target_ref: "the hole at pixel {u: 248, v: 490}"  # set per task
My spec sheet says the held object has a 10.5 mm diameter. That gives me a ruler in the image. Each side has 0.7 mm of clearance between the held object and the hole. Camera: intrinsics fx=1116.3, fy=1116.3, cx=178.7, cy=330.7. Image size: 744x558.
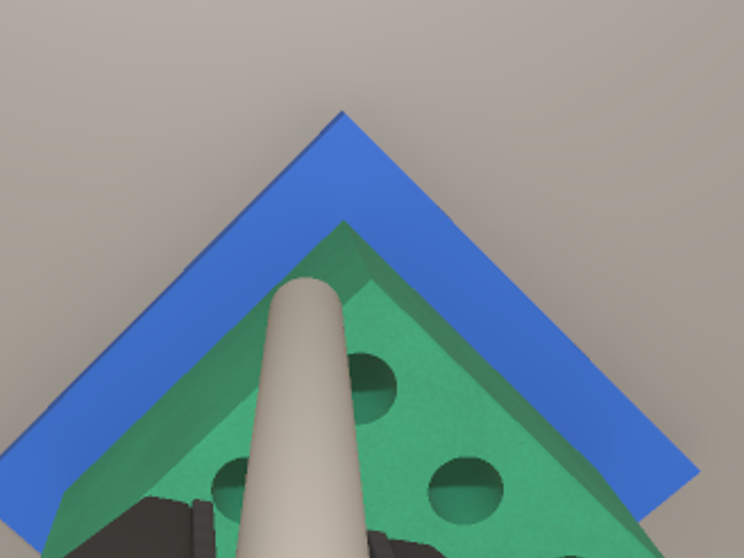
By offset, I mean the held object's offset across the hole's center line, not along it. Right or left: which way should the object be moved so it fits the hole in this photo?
left
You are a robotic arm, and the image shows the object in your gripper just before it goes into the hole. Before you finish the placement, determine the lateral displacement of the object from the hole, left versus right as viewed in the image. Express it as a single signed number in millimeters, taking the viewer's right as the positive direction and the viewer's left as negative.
+11 mm
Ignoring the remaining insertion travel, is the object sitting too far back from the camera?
No.
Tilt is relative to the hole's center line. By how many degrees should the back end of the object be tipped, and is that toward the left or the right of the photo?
3°, toward the right.
